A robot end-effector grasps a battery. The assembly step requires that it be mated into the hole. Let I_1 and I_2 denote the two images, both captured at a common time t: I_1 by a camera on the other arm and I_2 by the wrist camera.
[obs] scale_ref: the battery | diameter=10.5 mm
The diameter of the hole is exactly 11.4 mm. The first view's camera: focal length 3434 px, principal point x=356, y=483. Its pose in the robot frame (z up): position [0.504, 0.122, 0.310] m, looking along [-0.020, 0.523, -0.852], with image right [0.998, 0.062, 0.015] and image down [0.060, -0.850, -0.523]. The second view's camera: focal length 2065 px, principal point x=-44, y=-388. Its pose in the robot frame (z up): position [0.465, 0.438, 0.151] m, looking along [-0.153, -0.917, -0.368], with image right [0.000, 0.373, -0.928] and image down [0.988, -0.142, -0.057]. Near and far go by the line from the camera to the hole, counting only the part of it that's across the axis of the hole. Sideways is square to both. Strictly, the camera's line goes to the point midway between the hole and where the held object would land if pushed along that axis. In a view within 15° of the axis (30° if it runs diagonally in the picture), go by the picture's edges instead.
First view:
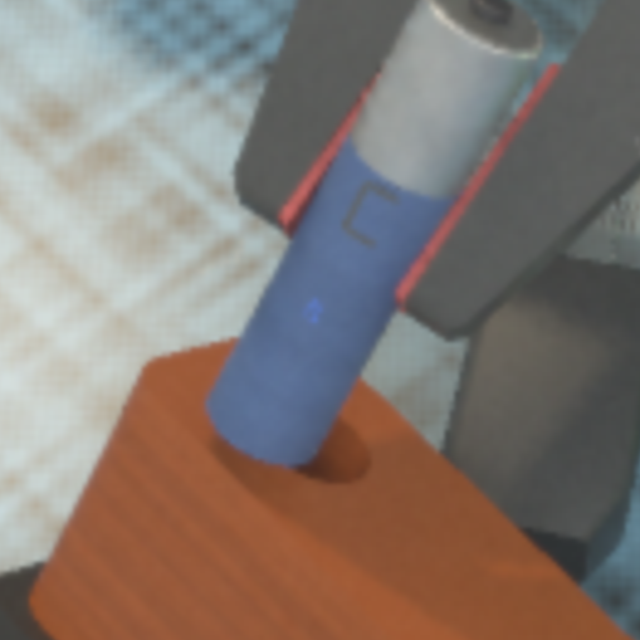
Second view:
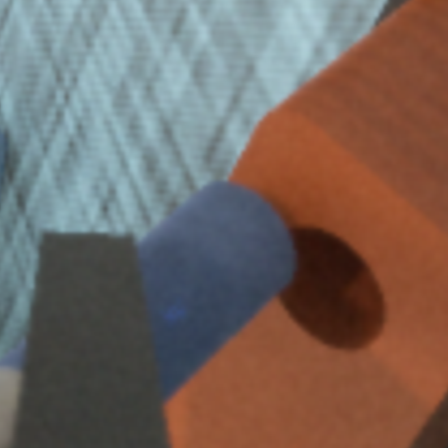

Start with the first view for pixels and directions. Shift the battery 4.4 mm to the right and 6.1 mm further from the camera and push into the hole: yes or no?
Yes. It's already straight, so go ahead.
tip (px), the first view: x=260, y=427
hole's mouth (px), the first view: x=311, y=439
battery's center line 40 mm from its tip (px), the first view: x=465, y=53
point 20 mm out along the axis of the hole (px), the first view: x=405, y=264
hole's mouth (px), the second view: x=325, y=288
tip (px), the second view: x=244, y=235
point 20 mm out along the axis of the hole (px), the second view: x=188, y=416
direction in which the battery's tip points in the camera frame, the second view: [0.64, -0.28, 0.71]
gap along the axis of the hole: 2.6 mm
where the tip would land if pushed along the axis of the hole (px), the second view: x=260, y=221
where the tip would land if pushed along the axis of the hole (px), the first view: x=248, y=450
